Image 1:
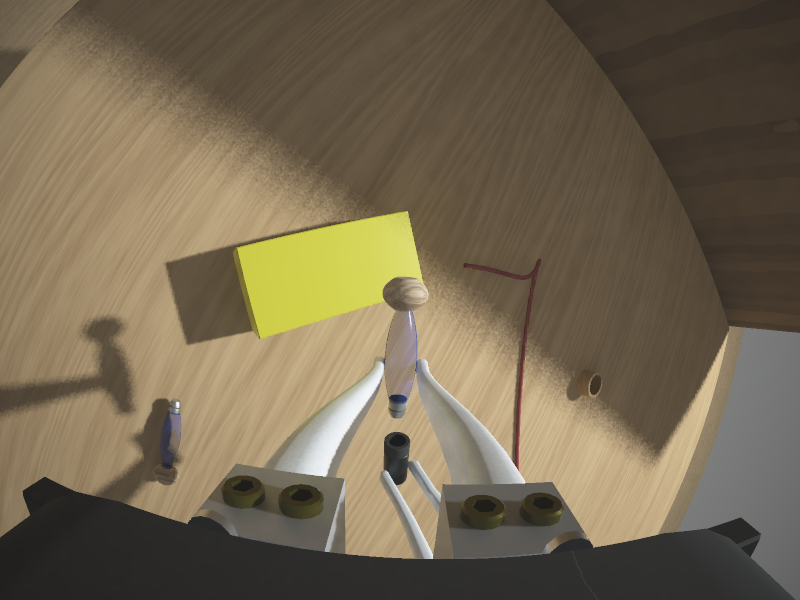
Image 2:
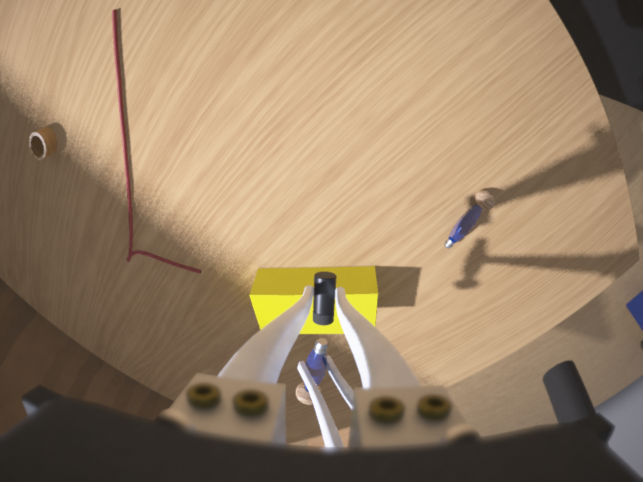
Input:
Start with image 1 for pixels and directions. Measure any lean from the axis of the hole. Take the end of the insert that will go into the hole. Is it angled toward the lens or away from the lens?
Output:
Toward the lens
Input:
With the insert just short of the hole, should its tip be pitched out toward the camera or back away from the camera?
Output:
Back away from the camera
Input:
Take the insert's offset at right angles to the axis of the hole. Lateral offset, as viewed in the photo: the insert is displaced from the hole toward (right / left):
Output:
Left
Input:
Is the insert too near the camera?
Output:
No
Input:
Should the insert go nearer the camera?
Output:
Yes
